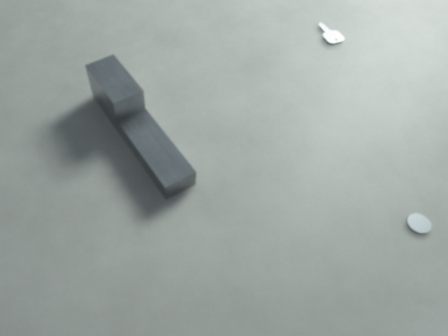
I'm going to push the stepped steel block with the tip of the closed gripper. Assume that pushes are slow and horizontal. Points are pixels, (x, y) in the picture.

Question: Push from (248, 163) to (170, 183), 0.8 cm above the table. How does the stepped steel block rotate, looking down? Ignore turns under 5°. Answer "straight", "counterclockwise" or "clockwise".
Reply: clockwise

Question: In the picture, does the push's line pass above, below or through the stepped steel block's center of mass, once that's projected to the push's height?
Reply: Below it

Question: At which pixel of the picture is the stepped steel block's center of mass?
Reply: (131, 115)

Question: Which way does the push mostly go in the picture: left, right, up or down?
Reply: left
